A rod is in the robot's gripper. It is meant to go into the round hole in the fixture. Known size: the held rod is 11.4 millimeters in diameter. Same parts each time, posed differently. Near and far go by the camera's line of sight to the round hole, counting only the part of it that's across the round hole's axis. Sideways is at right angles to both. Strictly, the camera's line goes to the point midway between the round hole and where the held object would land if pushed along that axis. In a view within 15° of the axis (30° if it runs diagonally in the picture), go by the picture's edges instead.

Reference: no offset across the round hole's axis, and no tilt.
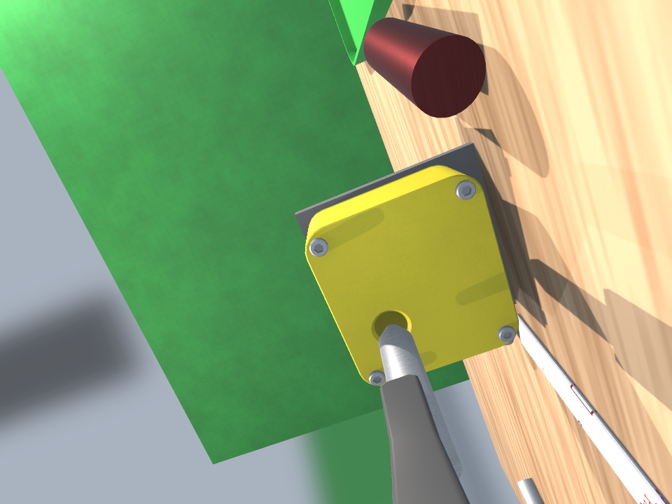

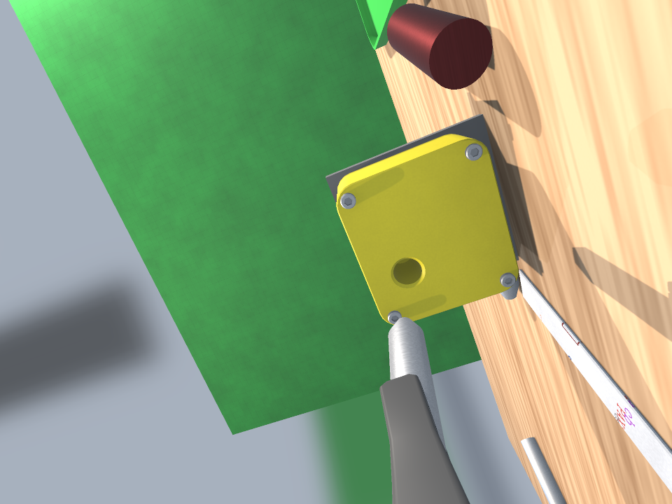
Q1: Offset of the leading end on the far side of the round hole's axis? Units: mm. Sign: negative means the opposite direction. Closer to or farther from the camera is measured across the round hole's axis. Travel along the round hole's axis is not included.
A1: 3.0
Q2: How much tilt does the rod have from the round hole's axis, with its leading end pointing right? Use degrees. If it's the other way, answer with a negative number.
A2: 5.0
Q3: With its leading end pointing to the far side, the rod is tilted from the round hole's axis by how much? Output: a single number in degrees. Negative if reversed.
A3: -1.4
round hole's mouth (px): (408, 272)
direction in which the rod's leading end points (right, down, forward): [0.09, -0.41, 0.91]

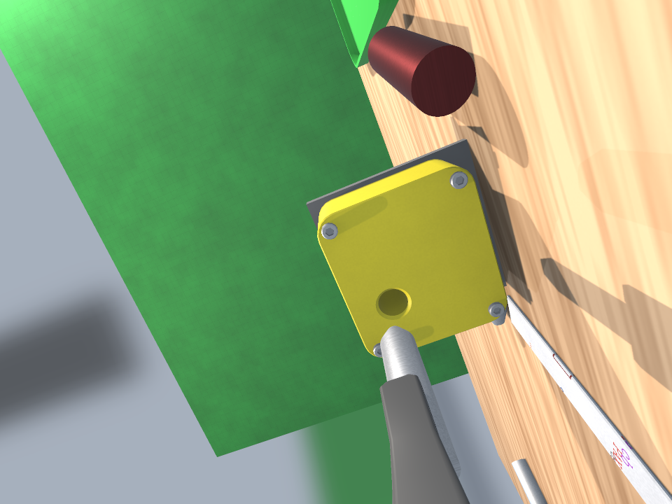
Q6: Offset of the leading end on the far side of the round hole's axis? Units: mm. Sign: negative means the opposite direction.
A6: 0.1
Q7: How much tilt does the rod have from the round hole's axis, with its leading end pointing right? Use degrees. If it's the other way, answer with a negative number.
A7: 0.8
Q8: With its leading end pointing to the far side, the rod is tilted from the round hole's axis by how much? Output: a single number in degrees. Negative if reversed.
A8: 1.1
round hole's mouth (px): (393, 304)
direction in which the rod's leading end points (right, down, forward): [0.00, -0.33, 0.95]

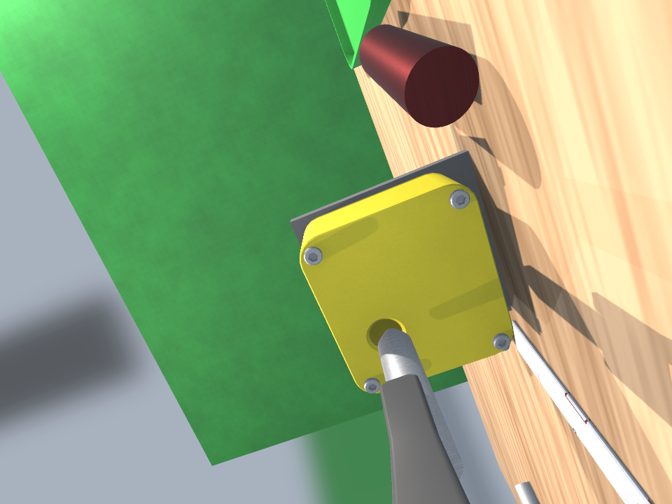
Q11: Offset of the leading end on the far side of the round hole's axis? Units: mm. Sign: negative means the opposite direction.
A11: -0.6
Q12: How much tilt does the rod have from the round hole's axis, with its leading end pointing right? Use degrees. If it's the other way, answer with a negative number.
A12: -1.1
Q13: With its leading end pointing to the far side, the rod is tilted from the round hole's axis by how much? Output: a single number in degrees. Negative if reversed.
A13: 1.9
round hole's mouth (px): (386, 335)
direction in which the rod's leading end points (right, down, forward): [-0.03, -0.30, 0.95]

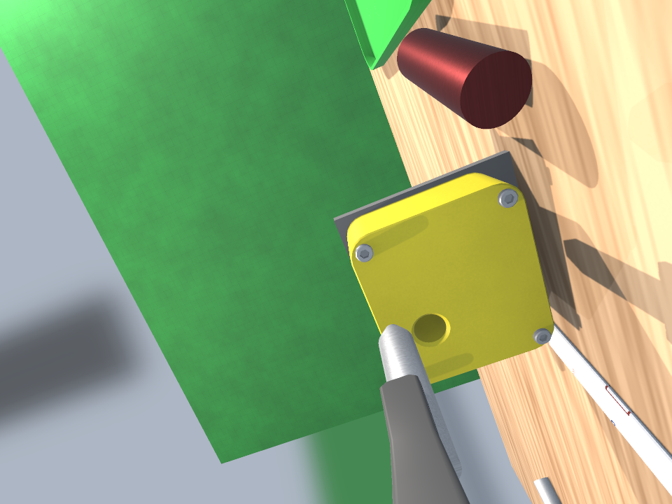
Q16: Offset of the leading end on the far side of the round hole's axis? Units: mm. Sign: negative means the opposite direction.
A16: -8.5
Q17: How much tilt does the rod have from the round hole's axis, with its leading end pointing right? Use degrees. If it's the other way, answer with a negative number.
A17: 0.0
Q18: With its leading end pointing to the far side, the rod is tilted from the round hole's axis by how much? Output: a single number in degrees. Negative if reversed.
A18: 0.0
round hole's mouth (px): (430, 330)
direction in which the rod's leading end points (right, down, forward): [-0.02, -0.34, 0.94]

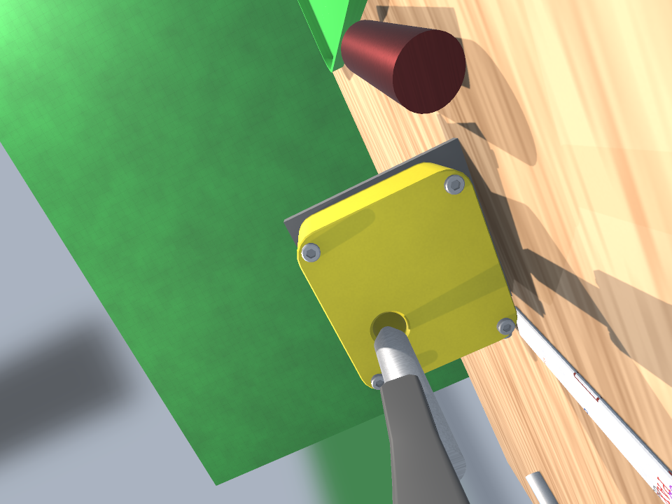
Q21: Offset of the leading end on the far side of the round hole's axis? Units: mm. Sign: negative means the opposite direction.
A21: 1.0
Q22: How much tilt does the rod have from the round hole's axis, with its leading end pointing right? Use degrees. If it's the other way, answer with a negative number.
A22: 0.0
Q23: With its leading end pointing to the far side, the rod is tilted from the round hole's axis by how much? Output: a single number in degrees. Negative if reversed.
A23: 0.0
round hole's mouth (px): (390, 329)
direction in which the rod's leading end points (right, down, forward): [-0.07, -0.32, 0.95]

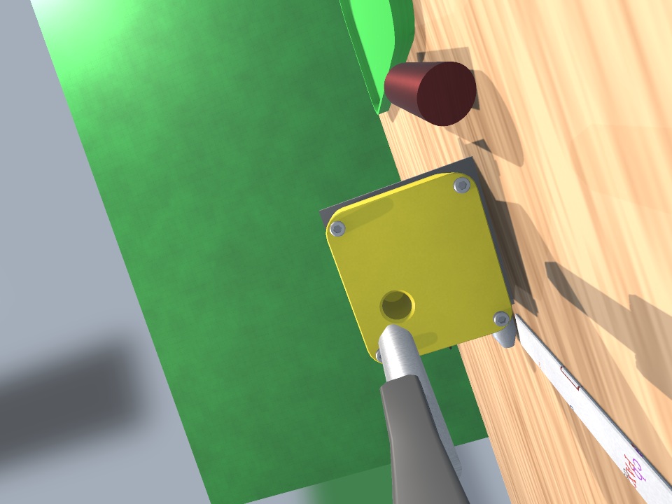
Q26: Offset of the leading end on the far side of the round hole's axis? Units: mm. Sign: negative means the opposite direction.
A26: 0.4
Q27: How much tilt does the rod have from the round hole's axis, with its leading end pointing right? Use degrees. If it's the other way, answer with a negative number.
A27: -1.1
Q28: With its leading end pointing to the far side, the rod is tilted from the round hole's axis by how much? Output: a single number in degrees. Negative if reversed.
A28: -9.5
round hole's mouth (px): (397, 306)
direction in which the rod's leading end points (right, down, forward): [-0.02, -0.34, 0.94]

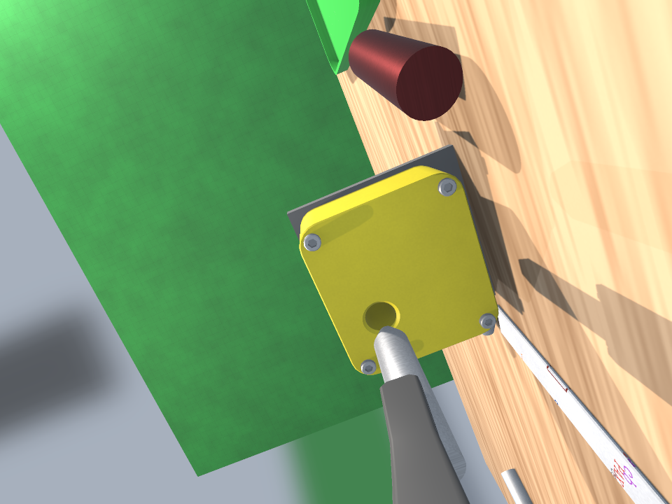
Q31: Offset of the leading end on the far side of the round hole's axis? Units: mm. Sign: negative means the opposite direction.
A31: 0.1
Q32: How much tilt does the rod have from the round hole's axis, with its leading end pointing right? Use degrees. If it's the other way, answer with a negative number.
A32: 0.1
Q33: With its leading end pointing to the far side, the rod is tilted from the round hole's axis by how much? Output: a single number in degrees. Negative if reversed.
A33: -0.1
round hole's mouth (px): (381, 318)
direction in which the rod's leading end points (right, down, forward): [-0.07, -0.32, 0.95]
